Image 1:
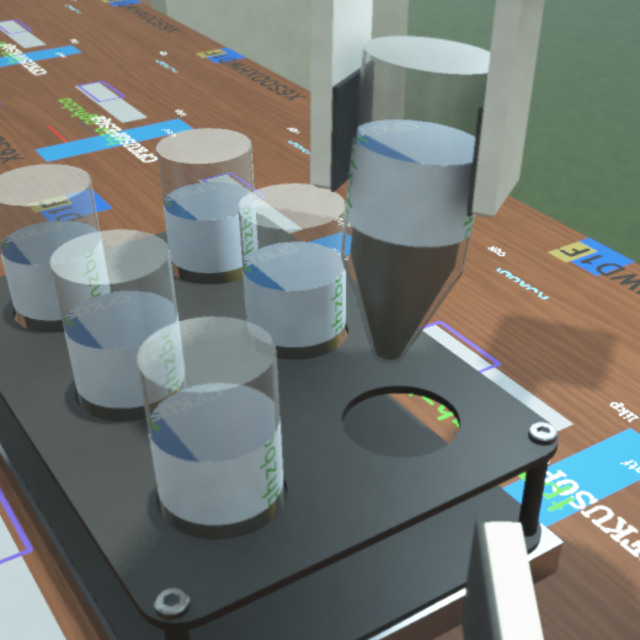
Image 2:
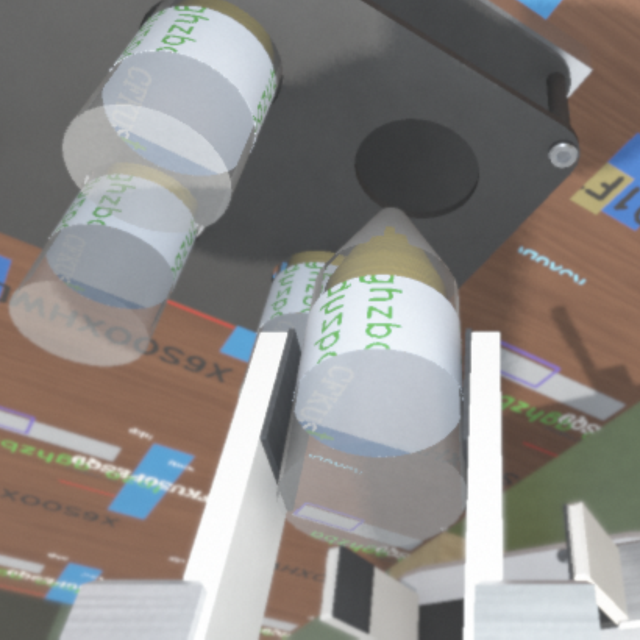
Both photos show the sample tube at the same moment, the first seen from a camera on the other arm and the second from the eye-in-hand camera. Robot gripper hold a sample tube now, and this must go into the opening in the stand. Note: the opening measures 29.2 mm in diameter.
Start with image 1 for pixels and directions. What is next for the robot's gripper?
Swing the sample tube's rear end 6° to the left and 3° nearer to the camera, pivoting on its tip. Shift the sample tube 3.8 mm to the right and 1.4 mm nearer to the camera. Then slide it straight in.
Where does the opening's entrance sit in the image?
[400, 419]
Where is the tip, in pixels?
[387, 356]
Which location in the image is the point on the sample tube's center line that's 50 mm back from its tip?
[419, 146]
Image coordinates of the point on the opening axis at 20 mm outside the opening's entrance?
[404, 351]
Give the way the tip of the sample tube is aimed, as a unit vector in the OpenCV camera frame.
[-0.10, 0.81, 0.57]
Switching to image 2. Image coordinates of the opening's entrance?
[417, 171]
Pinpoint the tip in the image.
[391, 220]
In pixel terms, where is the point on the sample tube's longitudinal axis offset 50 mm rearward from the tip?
[379, 401]
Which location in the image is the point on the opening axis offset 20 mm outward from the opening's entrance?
[409, 229]
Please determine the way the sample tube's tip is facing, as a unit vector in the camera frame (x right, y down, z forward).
[-0.07, -0.64, 0.76]
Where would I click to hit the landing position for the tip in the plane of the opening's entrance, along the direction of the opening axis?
[399, 170]
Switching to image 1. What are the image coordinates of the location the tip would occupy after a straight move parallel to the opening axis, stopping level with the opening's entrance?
[385, 415]
